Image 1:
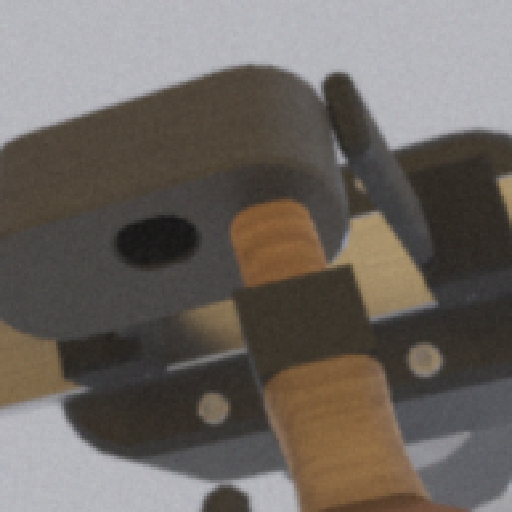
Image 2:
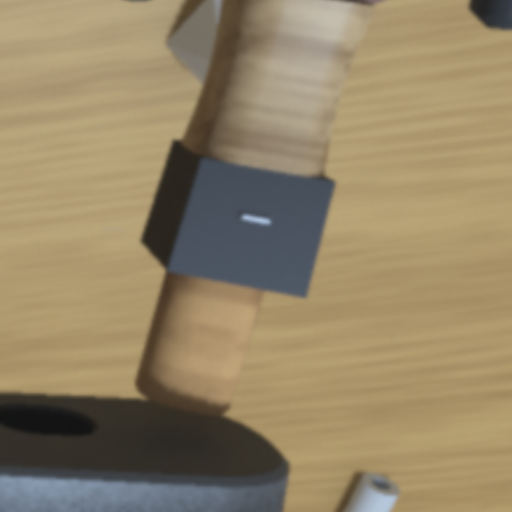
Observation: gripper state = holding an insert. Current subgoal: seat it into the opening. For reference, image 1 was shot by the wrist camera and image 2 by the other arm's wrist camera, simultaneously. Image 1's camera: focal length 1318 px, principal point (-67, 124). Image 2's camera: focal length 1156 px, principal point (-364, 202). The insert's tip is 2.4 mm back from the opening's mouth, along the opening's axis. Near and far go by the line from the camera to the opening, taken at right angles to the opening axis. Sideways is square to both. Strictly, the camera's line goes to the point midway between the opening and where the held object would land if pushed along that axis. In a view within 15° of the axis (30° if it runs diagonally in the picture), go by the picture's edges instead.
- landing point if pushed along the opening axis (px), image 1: (267, 207)
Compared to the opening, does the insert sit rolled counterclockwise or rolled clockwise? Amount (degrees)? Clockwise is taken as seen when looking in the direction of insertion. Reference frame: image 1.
9 degrees clockwise
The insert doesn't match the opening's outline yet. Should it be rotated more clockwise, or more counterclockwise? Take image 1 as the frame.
It should be rotated more counterclockwise.
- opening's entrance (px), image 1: (156, 243)
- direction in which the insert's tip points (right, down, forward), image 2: [-0.15, 0.96, 0.24]
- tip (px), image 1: (269, 223)
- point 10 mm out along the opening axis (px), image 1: (159, 312)
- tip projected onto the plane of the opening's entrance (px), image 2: (176, 423)
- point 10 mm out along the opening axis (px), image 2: (54, 313)
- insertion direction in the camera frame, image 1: [0.10, -0.63, 0.77]
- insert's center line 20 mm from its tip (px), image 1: (318, 375)
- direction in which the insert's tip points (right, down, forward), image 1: [-0.02, -0.62, 0.78]
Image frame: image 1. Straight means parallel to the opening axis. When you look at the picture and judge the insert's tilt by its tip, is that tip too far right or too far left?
The tip is too far left.
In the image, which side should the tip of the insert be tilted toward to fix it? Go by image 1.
Right
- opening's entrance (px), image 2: (42, 419)
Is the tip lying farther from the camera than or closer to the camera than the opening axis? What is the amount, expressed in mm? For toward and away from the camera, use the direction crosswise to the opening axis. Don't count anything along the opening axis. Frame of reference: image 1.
4.0 mm closer
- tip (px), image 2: (180, 399)
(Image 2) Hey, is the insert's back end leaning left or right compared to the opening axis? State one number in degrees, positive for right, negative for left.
+7
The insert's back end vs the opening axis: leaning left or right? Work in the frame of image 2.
right
